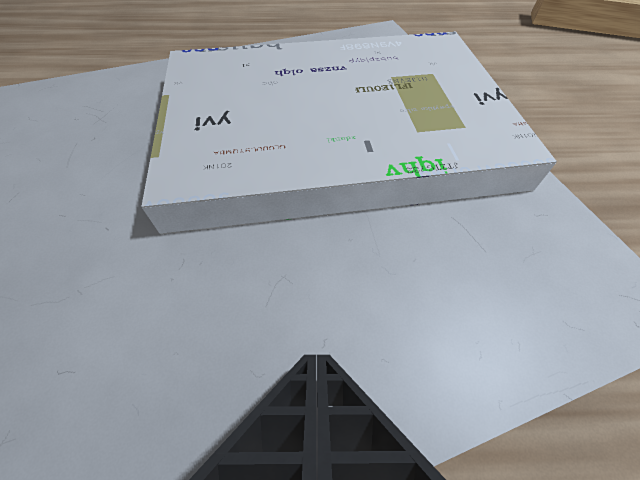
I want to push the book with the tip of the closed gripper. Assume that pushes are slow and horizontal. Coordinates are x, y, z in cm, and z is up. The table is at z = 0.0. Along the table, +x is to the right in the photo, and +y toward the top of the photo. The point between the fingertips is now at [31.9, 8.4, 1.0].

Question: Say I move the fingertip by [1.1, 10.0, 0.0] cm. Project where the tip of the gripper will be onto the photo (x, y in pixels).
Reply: [339, 162]

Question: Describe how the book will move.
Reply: It slides along with almost no turn.

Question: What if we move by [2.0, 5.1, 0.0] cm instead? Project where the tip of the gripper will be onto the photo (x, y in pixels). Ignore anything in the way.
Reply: [364, 242]

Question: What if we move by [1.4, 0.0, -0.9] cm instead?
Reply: [355, 369]

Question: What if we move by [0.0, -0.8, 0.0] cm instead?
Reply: [316, 386]
